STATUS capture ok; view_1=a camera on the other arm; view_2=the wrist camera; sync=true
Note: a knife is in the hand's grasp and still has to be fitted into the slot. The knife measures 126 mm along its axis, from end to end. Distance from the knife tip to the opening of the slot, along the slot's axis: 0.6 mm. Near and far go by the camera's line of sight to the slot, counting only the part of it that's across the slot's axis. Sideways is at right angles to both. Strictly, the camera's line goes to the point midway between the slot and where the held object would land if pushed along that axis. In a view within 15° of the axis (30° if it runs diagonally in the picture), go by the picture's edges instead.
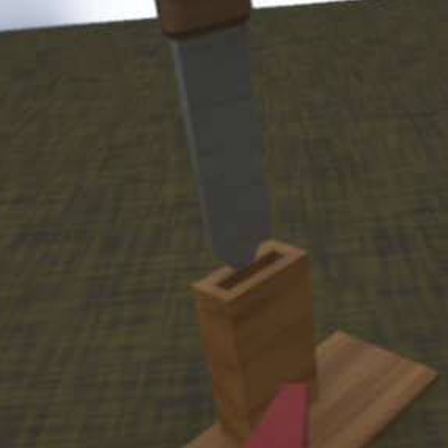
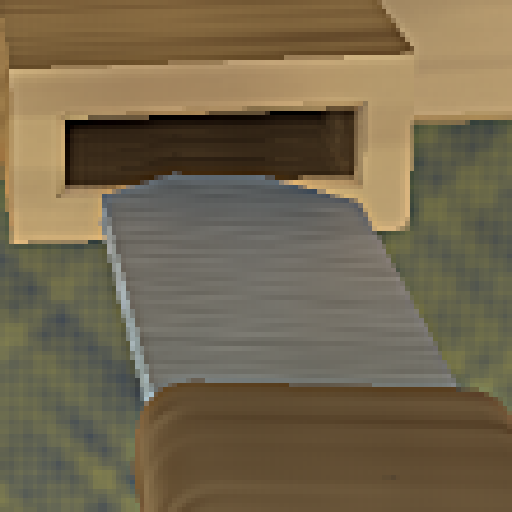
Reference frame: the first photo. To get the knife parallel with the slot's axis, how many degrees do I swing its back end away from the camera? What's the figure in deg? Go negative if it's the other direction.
0
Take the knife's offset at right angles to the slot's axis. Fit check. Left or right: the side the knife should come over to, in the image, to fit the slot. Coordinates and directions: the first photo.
Right
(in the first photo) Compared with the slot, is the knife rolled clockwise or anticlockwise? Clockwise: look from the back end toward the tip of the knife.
Clockwise
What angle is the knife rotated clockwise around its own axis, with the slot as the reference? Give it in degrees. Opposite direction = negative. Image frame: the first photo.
4
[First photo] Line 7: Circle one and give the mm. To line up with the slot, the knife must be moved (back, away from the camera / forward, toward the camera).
Forward, toward the camera, 1 mm
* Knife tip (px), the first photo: [243, 264]
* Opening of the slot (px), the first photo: [251, 268]
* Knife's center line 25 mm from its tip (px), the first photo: [229, 169]
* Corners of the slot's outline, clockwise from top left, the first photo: [213, 283], [271, 248], [286, 253], [228, 289]
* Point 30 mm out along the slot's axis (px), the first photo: [234, 151]
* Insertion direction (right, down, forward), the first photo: [0.07, 0.78, 0.63]
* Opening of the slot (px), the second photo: [211, 150]
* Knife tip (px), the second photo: [218, 182]
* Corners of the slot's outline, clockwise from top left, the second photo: [65, 121], [358, 110], [355, 178], [66, 189]
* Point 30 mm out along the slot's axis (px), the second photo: [259, 273]
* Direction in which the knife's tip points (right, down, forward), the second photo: [0.02, -0.44, 0.90]
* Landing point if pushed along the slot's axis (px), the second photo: [217, 179]
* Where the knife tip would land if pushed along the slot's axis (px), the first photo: [243, 266]
